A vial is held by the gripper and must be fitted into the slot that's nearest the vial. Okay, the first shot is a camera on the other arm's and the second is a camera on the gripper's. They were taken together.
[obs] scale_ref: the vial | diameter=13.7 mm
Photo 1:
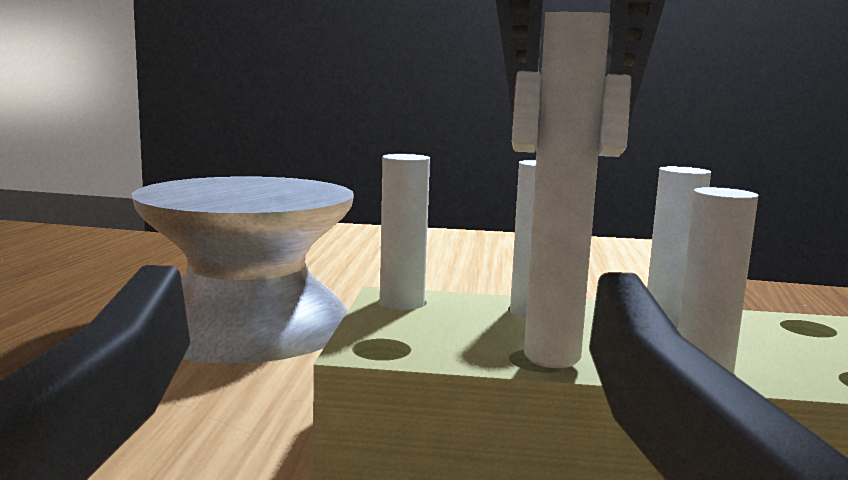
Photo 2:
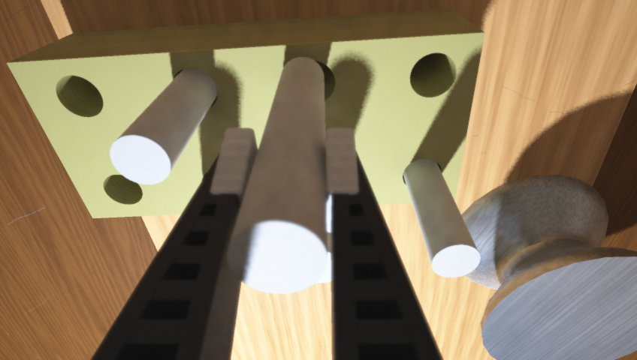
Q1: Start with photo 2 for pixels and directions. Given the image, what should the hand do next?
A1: Tilt the vial's rear end 2.2° farther from the camera, pivoting on its tip. Move the vial 3.3 mm right and 2.3 mm farther from the camera. Then push it straight in.
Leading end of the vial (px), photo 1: (552, 357)
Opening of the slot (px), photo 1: (539, 360)
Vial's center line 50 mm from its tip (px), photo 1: (567, 152)
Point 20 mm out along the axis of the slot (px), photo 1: (544, 282)
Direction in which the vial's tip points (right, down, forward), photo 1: [-0.02, 0.97, 0.26]
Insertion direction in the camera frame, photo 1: [-0.03, 0.97, 0.22]
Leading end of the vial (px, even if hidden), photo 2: (302, 77)
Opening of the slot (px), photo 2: (312, 83)
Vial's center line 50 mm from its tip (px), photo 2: (292, 153)
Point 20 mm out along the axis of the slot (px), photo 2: (310, 108)
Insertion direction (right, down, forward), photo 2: [0.00, -0.57, 0.82]
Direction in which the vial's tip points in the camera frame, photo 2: [0.00, -0.54, 0.84]
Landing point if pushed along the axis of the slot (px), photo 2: (303, 75)
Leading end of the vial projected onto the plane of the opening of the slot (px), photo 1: (551, 365)

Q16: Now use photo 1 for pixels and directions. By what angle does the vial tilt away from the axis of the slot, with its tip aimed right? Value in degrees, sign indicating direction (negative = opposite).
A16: 0.2
